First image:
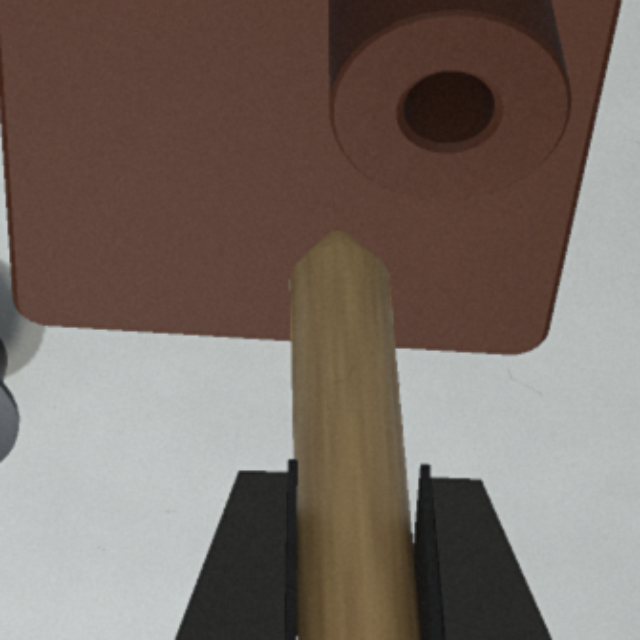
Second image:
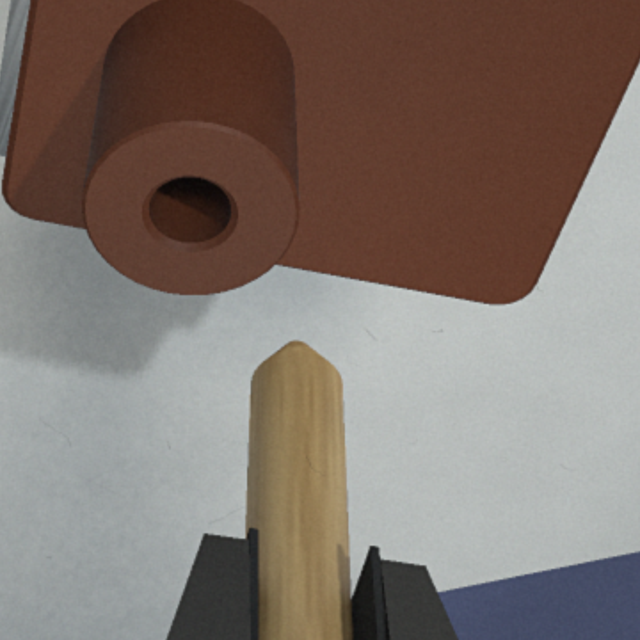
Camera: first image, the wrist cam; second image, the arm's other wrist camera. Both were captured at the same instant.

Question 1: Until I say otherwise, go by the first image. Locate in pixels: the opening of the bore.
[449, 112]

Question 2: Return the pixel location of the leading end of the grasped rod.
[337, 241]

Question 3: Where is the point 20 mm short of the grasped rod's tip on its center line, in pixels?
[347, 429]

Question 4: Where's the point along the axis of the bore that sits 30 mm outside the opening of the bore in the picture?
[476, 347]

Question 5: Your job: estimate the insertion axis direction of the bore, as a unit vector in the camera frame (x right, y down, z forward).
[0.09, -0.60, 0.79]

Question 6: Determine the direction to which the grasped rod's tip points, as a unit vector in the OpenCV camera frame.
[0.06, -0.63, 0.78]

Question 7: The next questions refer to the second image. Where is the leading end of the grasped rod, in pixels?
[296, 350]

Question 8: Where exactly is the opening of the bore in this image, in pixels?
[189, 214]

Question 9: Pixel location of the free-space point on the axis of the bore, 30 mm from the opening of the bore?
[176, 430]

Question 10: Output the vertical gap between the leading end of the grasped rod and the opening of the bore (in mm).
18.0

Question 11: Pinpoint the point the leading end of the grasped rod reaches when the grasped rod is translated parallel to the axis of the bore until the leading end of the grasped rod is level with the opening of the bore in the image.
[292, 228]

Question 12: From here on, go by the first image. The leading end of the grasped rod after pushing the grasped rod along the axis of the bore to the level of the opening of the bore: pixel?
[335, 111]

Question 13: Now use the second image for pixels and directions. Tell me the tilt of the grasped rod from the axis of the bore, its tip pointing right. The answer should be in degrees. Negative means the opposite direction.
1

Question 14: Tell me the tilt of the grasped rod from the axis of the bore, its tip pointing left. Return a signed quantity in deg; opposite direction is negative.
-1

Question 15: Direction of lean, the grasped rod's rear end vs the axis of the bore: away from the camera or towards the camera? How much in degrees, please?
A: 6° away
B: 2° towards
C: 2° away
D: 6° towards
B

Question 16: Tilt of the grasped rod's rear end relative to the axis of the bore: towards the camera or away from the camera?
Towards

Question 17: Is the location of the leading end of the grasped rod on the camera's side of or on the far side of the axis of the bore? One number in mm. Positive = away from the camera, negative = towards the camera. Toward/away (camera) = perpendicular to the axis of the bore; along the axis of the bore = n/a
1.6

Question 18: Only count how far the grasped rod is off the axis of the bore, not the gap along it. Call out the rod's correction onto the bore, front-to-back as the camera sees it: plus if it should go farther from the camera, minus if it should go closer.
-1.6 mm
